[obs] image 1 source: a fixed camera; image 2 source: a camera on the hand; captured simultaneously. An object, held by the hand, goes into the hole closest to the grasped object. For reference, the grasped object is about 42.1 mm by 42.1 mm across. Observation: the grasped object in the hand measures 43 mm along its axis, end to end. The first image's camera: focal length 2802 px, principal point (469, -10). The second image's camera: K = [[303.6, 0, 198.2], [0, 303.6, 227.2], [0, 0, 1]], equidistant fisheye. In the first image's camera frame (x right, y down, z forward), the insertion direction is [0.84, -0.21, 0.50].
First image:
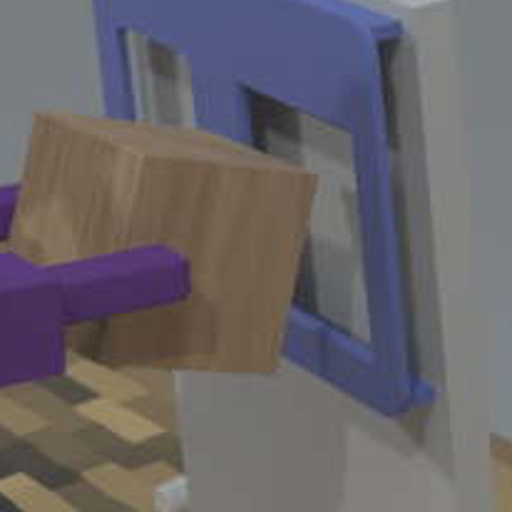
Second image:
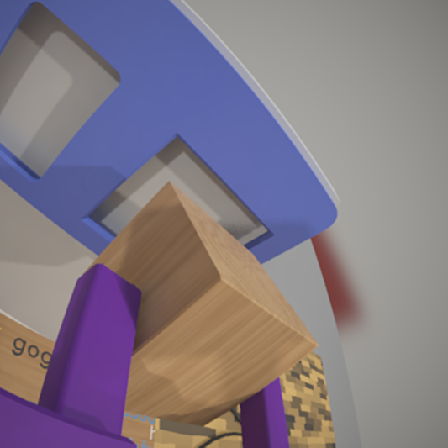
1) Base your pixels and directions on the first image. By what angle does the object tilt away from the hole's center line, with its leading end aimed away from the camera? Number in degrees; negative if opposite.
13

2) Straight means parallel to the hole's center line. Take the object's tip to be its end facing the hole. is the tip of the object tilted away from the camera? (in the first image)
yes

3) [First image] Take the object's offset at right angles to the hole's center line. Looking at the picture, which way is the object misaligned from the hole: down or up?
Down

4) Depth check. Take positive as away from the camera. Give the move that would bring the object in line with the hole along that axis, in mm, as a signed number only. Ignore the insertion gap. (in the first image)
+1.4

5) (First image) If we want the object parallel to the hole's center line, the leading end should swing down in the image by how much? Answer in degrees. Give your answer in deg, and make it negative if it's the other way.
-17

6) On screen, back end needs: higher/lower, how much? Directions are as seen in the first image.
Lower, 17°

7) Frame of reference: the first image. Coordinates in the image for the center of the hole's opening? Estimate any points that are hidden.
(301, 219)

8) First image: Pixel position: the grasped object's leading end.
(241, 250)

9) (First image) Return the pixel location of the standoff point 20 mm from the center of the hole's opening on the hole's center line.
(218, 242)

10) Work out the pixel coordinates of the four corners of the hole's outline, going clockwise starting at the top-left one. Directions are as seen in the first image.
(236, 86), (348, 136), (369, 357), (259, 295)

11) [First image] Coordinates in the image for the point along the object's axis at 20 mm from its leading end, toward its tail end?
(162, 242)

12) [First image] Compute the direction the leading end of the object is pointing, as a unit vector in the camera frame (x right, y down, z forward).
[0.76, 0.14, 0.63]

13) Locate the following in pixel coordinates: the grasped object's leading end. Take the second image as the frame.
(170, 266)

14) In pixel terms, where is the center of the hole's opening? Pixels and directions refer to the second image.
(174, 227)

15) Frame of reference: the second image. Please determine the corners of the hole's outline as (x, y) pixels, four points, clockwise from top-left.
(84, 220), (176, 138), (269, 234), (174, 286)

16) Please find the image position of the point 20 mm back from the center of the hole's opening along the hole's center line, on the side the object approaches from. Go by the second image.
(167, 269)

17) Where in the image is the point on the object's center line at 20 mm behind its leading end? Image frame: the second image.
(184, 308)

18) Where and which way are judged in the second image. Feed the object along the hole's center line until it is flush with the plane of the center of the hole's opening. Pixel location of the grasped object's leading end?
(175, 233)

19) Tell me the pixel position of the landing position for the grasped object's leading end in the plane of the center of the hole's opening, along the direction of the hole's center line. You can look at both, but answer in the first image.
(307, 231)
